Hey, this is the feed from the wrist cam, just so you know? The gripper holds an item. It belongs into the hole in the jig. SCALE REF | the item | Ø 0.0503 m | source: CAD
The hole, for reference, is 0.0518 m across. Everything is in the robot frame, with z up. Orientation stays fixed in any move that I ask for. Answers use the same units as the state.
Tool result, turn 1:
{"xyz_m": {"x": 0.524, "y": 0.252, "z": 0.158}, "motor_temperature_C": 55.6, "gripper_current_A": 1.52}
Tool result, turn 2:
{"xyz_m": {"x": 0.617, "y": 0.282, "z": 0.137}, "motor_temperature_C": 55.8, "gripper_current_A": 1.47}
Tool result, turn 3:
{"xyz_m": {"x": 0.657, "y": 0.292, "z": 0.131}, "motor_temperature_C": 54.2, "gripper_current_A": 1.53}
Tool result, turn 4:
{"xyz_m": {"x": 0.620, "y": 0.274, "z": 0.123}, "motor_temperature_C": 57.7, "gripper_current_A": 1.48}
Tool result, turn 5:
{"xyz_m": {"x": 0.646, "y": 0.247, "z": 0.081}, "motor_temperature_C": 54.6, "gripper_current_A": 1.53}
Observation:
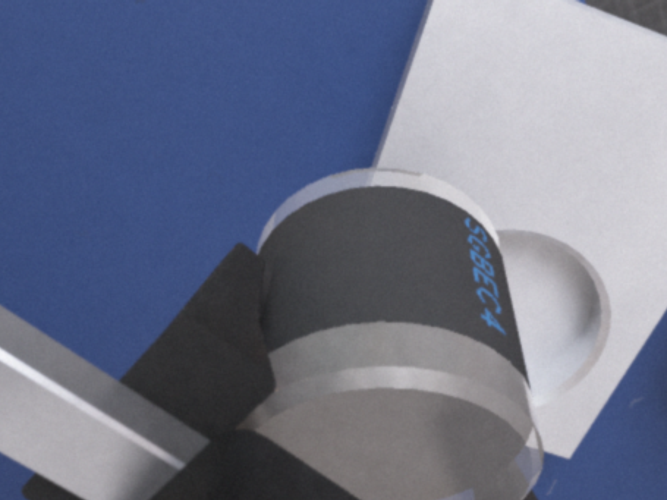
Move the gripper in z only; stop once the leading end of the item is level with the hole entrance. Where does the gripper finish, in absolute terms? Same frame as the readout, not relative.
{"x": 0.646, "y": 0.247, "z": 0.054}
